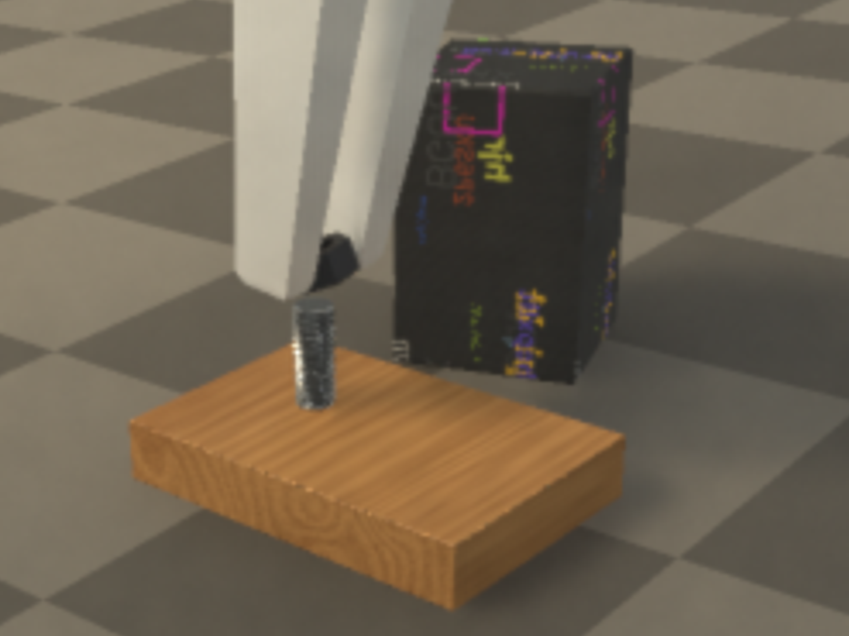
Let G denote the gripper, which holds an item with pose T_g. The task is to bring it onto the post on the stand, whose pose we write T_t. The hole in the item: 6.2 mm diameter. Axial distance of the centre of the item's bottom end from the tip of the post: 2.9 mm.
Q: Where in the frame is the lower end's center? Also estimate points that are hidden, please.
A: [324, 280]
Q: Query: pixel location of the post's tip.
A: [313, 303]
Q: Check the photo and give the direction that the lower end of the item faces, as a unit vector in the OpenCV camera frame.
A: [0.35, 0.89, 0.31]
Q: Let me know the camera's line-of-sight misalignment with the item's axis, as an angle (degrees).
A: 75°
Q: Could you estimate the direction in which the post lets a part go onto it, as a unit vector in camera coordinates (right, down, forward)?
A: [0.06, 0.90, 0.43]
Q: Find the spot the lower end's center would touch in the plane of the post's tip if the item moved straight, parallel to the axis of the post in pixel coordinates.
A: [324, 298]
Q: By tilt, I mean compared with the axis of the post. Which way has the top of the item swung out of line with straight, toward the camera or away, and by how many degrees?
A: Away from the camera, 5°
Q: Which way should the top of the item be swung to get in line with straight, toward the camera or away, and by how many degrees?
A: Toward the camera, 5°
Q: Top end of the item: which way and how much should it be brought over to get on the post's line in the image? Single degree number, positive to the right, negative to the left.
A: 17°
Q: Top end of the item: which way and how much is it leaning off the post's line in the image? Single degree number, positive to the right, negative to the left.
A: -17°
